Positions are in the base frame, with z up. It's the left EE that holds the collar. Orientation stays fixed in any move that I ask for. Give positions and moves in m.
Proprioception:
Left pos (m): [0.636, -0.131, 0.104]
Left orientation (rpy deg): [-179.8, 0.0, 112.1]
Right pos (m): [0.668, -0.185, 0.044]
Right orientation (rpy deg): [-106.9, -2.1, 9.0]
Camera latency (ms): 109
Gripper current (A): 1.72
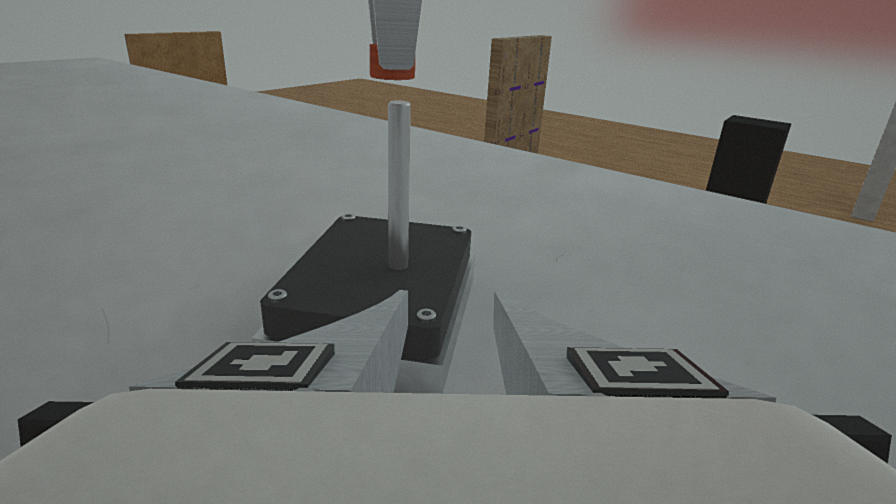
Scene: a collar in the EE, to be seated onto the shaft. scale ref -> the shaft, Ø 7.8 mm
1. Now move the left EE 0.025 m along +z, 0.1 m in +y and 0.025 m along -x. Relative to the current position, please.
[-0.025, 0.100, 0.025]
